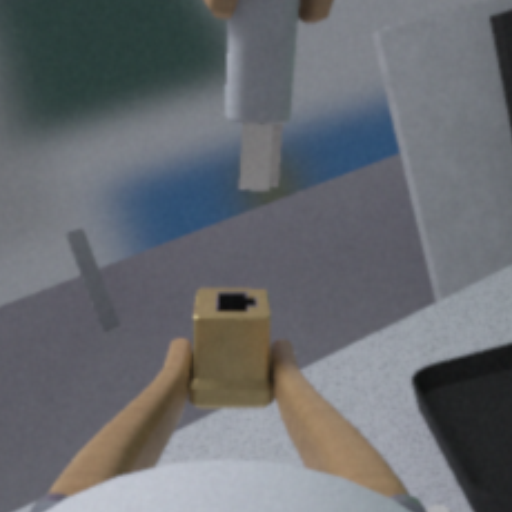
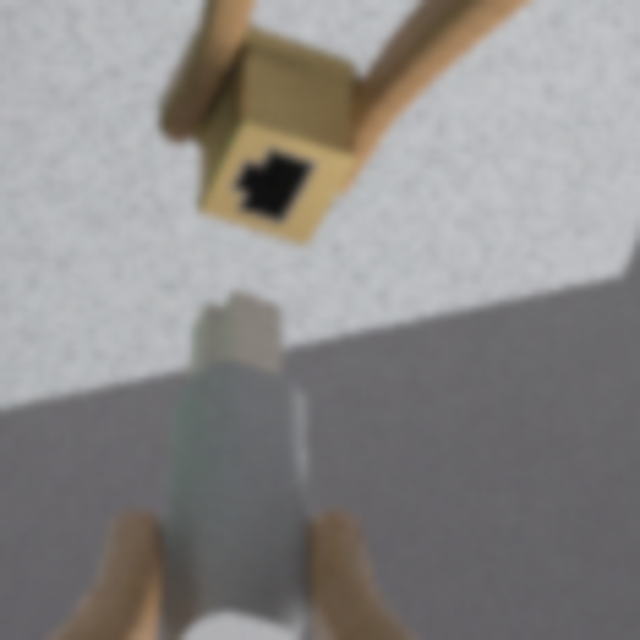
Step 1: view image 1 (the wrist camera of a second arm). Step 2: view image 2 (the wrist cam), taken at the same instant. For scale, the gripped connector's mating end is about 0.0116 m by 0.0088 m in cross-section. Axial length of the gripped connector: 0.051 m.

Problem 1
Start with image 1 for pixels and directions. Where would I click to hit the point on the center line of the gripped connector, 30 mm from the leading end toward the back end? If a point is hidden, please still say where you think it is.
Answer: (261, 48)
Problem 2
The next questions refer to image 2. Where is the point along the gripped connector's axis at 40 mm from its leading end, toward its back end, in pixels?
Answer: (235, 568)
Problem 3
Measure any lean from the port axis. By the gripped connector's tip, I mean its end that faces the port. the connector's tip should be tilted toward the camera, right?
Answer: yes
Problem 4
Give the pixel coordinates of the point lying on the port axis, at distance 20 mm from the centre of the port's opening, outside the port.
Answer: (278, 280)
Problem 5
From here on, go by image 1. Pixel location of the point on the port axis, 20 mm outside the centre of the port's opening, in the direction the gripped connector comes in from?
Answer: (233, 222)
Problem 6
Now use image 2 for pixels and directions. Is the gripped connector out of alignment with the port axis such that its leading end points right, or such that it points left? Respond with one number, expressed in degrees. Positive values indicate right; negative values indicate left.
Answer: 0
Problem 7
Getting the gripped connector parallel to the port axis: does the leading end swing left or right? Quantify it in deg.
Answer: 0 degrees
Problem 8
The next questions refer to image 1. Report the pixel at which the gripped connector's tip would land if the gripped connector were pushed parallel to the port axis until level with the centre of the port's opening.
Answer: (252, 298)
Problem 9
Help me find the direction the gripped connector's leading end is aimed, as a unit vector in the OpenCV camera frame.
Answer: [-0.05, 0.94, 0.35]
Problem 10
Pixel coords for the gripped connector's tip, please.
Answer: (254, 183)
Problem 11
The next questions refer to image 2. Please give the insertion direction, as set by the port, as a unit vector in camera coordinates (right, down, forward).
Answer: [-0.02, -0.68, 0.73]
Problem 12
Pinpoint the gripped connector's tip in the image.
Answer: (238, 327)
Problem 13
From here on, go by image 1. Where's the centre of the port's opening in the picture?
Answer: (232, 301)
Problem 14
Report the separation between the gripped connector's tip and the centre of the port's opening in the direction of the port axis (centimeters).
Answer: 2.89 cm
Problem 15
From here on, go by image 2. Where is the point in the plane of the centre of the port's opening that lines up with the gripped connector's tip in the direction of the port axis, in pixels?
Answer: (239, 186)
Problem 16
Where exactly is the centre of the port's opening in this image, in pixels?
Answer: (276, 186)
